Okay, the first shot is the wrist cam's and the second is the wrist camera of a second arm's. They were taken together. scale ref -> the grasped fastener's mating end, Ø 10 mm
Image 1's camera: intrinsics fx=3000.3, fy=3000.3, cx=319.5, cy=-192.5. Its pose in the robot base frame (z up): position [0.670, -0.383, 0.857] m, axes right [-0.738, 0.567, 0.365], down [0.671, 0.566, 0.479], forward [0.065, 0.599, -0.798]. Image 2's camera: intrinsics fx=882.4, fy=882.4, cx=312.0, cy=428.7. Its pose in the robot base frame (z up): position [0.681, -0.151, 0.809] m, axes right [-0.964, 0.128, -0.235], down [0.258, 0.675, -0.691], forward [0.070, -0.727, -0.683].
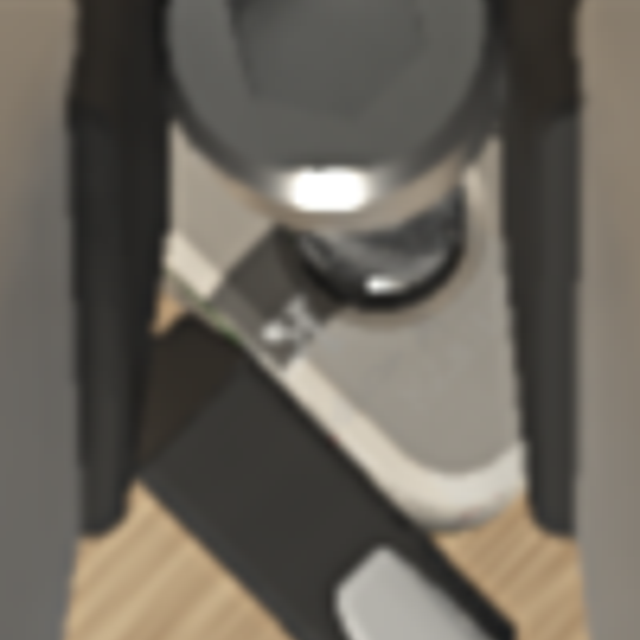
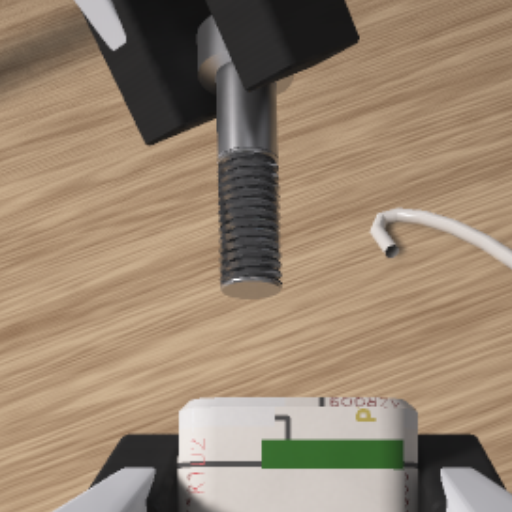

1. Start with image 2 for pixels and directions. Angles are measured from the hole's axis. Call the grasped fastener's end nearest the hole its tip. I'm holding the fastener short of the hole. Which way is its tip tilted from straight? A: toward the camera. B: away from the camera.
A
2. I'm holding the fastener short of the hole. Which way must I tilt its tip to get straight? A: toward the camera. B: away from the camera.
B
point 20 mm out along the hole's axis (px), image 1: (380, 160)
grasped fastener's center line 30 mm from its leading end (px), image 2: (246, 110)
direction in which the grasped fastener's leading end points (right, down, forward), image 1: [0.07, 0.30, 0.95]
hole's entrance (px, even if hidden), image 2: (261, 412)
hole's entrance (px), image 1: (380, 220)
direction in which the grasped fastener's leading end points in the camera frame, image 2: [0.03, 0.99, -0.15]
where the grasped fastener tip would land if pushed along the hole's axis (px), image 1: (380, 255)
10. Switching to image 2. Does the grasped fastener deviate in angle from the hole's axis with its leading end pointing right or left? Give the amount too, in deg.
right, 2 degrees
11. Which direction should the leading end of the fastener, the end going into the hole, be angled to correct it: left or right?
left
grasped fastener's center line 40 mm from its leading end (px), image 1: (331, 41)
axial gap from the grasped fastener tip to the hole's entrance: 19 mm
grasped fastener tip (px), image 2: (251, 290)
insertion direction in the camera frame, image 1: [0.02, 0.30, 0.95]
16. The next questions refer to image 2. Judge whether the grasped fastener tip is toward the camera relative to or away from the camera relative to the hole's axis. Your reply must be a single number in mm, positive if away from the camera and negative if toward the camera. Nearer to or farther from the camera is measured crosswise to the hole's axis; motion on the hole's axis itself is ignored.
-1
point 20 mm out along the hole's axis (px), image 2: (262, 286)
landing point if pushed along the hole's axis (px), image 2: (250, 411)
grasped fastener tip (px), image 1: (380, 203)
